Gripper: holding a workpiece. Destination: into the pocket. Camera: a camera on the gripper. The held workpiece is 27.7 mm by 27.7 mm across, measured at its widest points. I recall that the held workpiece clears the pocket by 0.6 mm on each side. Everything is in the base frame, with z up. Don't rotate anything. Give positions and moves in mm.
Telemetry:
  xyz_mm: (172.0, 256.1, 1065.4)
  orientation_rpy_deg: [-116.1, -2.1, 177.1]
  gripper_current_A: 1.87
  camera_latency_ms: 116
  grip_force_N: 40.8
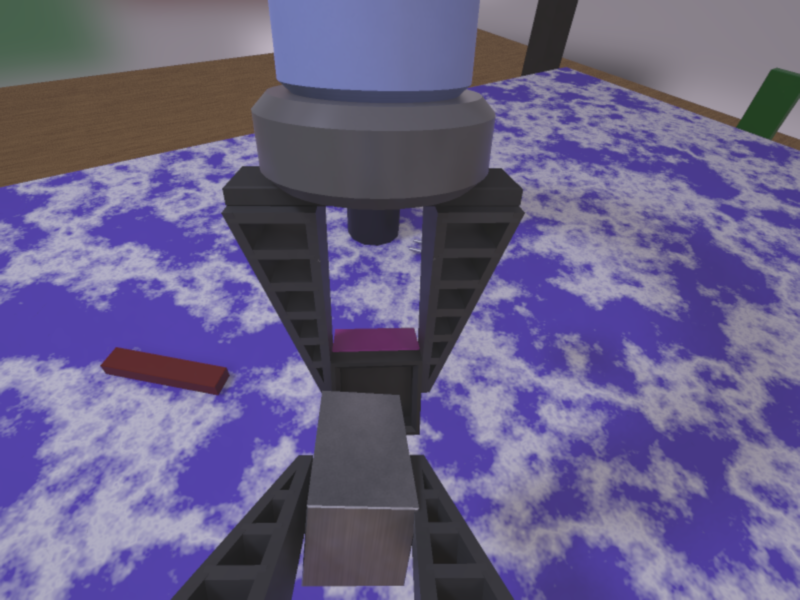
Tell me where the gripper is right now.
(172.0, 256.1, 1065.4)

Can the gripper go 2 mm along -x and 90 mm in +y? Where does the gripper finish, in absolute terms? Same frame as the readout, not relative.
(170.0, 346.1, 1065.4)
